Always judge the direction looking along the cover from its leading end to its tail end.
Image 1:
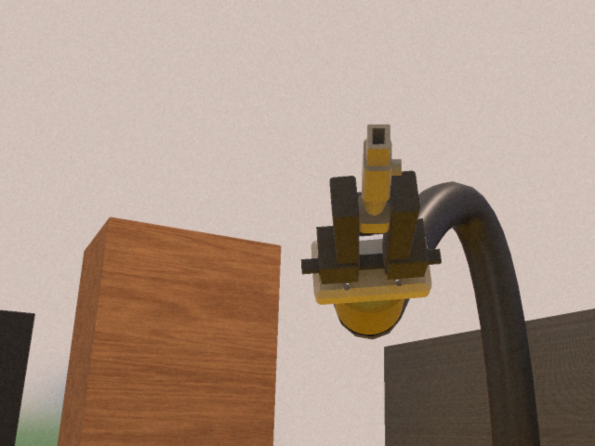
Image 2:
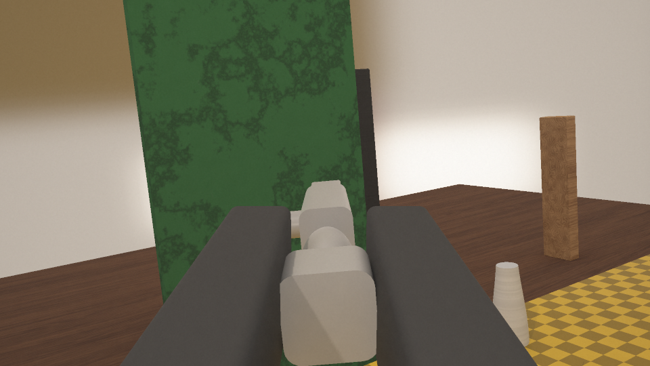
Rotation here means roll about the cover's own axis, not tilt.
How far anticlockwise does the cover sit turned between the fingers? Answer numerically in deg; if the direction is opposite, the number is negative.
-5
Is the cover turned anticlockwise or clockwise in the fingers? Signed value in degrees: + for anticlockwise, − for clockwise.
-5
